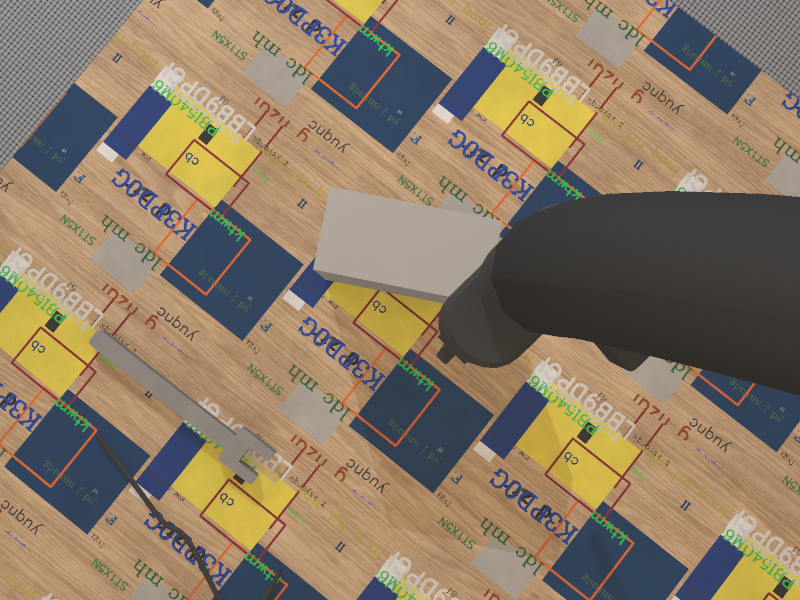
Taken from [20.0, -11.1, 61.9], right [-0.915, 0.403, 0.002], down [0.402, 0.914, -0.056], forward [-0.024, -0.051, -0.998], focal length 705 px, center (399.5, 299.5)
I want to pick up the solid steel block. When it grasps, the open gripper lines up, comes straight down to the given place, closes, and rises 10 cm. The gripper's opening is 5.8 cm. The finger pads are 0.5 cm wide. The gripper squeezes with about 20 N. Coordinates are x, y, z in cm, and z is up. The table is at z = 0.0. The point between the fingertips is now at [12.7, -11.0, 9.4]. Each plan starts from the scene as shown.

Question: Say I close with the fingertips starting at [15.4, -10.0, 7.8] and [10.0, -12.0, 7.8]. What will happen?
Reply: It slips out of the fingers as they lift.

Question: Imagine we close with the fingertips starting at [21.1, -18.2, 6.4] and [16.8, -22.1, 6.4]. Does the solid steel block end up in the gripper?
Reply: No.
